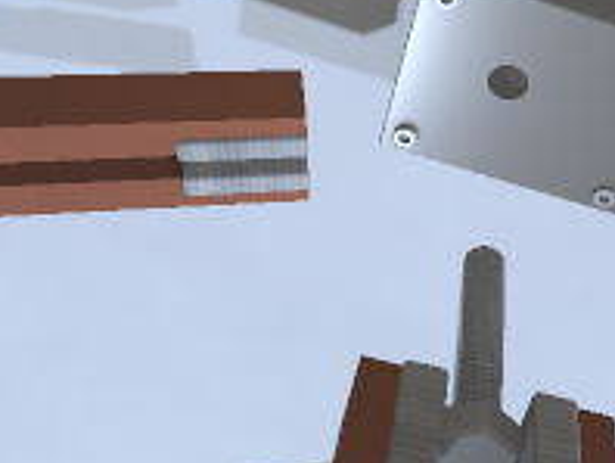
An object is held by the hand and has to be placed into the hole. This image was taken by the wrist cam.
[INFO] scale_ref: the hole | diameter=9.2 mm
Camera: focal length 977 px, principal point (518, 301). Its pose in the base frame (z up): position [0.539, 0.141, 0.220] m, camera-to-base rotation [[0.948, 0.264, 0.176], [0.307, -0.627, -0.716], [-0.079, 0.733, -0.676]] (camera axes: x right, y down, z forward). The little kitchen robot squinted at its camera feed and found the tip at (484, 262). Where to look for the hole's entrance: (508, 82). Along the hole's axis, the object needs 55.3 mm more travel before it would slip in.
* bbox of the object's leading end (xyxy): [463, 245, 504, 280]
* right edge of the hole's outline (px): (528, 85)
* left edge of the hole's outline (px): (487, 79)
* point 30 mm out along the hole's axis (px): (495, 169)
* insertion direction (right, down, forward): [0.08, -0.73, 0.68]
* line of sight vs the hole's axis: 35°
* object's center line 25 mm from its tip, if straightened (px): (469, 367)
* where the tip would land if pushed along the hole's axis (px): (509, 88)
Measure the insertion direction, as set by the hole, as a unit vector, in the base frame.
[0.00, 0.00, -1.00]
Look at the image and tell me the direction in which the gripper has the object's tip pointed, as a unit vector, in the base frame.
[0.00, -0.24, -0.97]
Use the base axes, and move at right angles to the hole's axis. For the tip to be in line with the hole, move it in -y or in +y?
+y
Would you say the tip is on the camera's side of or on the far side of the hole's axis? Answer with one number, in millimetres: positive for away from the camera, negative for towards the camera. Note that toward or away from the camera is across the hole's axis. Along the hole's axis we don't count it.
+1.5
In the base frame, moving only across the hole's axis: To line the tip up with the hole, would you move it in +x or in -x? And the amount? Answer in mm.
-x, 0.8 mm
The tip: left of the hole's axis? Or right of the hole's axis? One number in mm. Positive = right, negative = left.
+0.5
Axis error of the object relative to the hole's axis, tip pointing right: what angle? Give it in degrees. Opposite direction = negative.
-3
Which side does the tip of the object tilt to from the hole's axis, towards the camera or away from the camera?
away
